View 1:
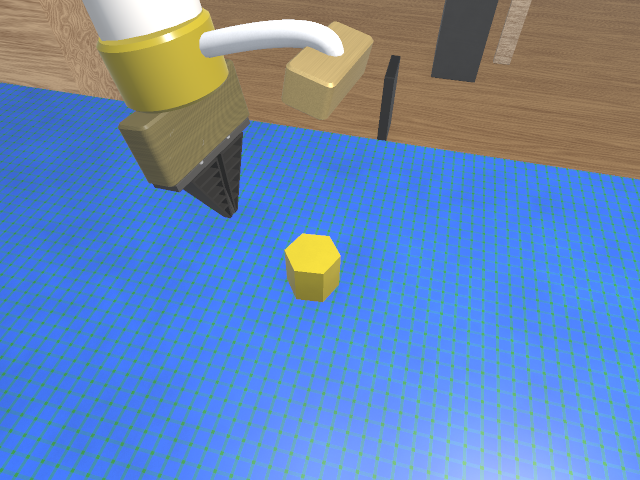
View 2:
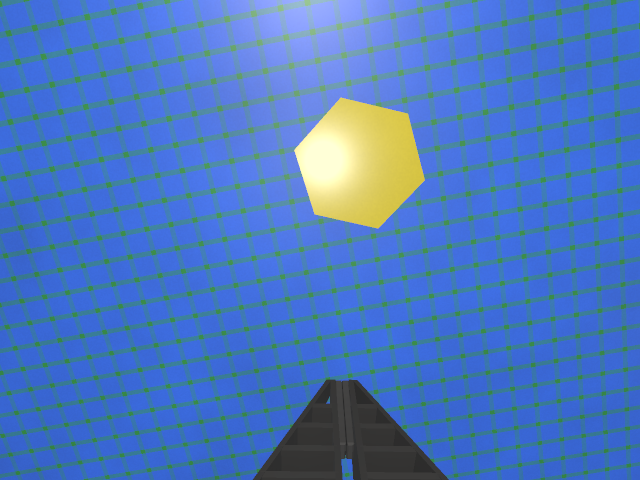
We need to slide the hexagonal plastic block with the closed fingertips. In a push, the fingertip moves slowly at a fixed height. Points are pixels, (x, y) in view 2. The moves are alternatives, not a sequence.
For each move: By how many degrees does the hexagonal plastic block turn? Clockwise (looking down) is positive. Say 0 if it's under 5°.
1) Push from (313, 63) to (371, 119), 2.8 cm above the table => 28
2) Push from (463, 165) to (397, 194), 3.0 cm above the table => 28
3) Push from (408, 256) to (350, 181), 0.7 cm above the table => 25
